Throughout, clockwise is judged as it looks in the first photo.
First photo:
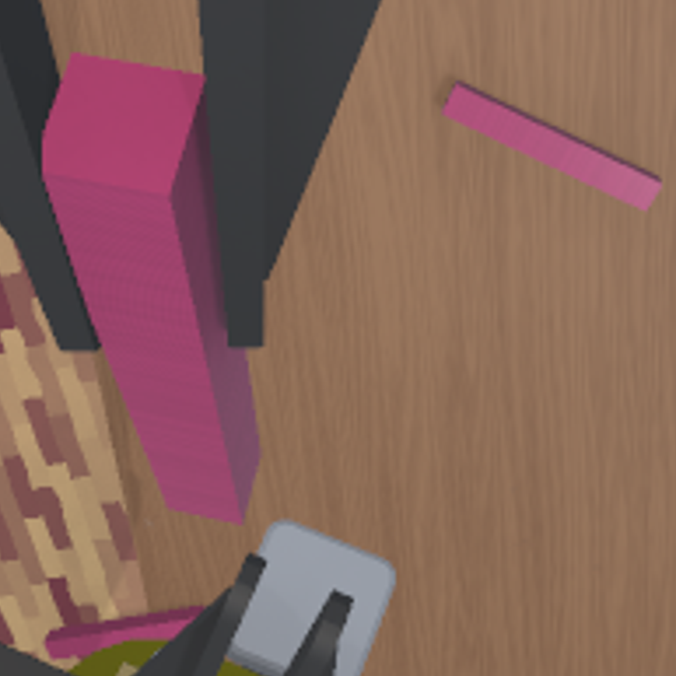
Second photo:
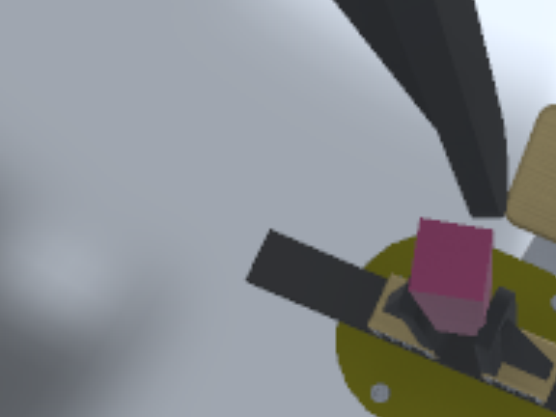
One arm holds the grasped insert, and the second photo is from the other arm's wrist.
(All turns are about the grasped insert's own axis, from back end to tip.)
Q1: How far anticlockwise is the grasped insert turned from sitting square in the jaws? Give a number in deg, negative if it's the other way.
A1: -15
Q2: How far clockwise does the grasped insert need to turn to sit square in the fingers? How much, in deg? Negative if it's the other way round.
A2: -15
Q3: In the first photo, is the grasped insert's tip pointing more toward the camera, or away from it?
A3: away
